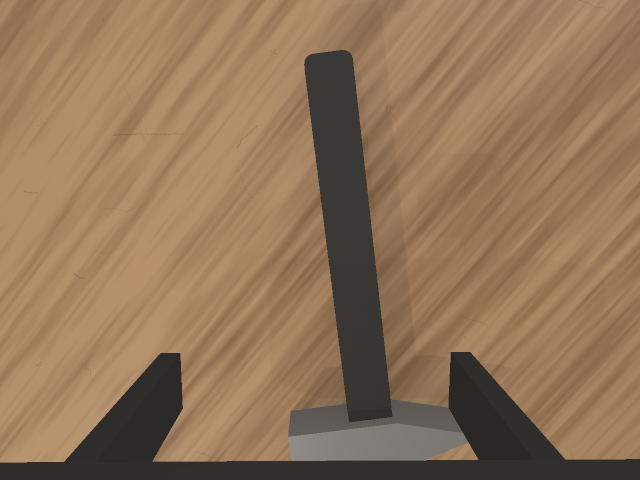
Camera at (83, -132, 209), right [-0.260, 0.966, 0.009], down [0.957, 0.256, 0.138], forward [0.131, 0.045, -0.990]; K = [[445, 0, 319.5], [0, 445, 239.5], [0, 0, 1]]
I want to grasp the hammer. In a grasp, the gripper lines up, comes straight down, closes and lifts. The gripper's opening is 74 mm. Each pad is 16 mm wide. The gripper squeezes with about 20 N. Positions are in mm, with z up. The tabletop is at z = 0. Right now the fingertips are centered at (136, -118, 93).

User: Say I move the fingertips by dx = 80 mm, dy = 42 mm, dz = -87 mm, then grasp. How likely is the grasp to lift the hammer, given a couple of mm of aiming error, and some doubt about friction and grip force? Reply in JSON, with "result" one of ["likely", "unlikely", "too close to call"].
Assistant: {"result": "unlikely"}
